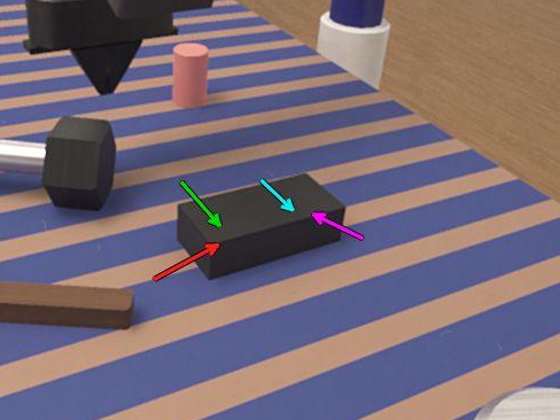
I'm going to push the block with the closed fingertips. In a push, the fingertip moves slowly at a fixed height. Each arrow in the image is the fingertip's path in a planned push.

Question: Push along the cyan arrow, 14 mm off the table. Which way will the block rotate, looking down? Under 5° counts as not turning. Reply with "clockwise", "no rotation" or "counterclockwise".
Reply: clockwise
